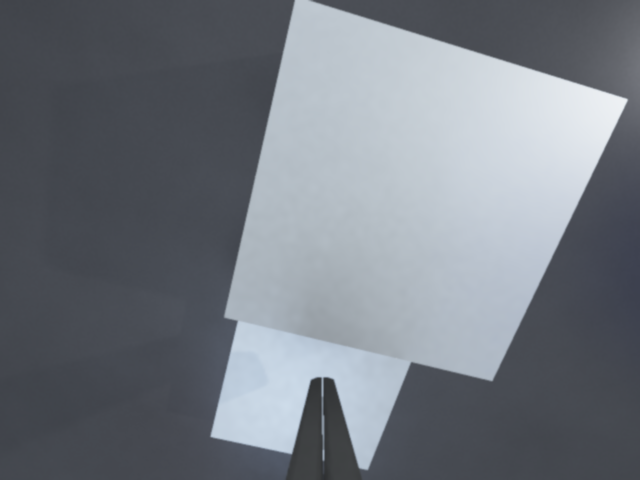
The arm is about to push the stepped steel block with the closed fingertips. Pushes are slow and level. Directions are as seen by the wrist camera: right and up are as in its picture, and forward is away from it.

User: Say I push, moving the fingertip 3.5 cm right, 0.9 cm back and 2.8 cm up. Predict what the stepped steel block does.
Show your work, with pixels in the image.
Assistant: The push goes from (322, 390) to (462, 290).
In the image, it goes mostly right.
The center of mass is at (361, 244). Projected to the push's height, it's at (365, 257).
The push's line passes below the center of mass.
Pushing right, below the center of mass, turns it counterclockwise.
Answer: It slides, and turns counterclockwise by about 15° (seen from above).

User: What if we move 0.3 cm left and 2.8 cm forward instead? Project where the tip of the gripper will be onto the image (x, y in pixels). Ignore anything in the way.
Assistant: (312, 359)
